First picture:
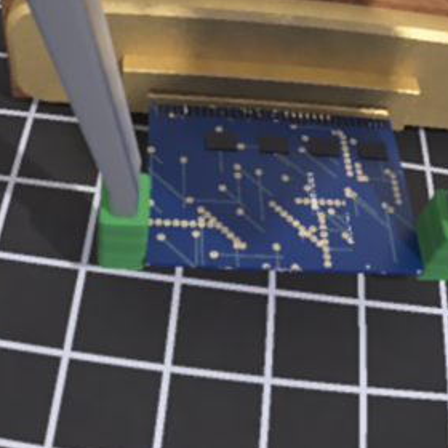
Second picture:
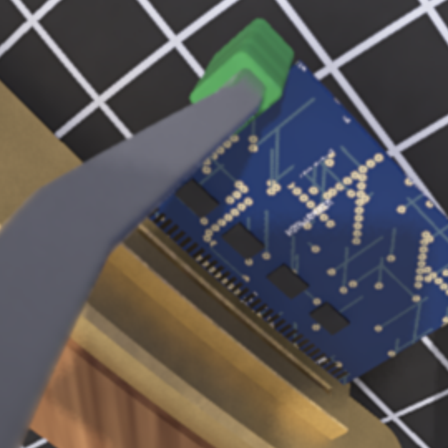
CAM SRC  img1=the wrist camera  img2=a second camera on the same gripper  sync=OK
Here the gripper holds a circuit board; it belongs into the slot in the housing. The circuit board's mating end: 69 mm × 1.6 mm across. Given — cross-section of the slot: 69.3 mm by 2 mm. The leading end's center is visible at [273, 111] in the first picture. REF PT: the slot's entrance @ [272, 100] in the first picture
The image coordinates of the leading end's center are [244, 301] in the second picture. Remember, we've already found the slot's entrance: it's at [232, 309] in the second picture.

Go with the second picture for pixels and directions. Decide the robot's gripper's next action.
It's lined up and straight, so push it straight in.
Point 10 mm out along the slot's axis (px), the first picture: [275, 127]
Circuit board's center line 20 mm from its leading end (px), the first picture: [280, 169]
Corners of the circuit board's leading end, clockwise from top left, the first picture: [154, 103], [385, 118], [383, 122], [153, 106]
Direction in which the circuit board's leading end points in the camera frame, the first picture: [0.05, -0.83, 0.56]
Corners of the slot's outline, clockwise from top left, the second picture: [126, 212], [328, 386], [327, 391], [124, 217]
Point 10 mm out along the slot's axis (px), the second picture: [261, 288]
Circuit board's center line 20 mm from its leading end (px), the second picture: [307, 257]
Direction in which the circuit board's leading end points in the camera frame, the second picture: [-0.78, 0.56, 0.30]
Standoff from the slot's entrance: 4 mm
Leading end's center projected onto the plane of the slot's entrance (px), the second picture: [232, 310]
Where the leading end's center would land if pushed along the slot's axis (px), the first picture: [272, 100]

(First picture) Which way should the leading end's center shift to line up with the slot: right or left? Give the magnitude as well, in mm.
0 mm
